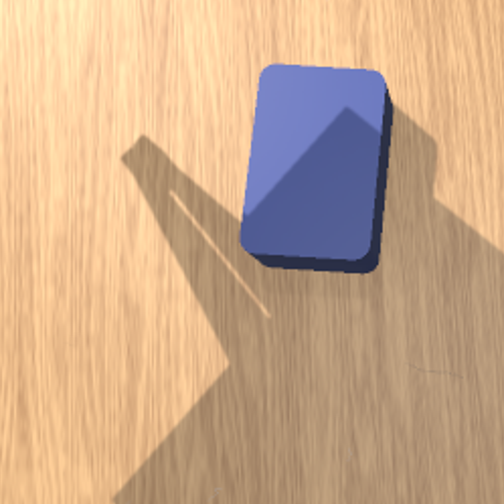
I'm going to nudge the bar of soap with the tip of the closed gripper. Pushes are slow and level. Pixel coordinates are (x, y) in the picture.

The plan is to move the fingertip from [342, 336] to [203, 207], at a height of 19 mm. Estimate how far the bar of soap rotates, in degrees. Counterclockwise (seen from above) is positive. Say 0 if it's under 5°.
-27
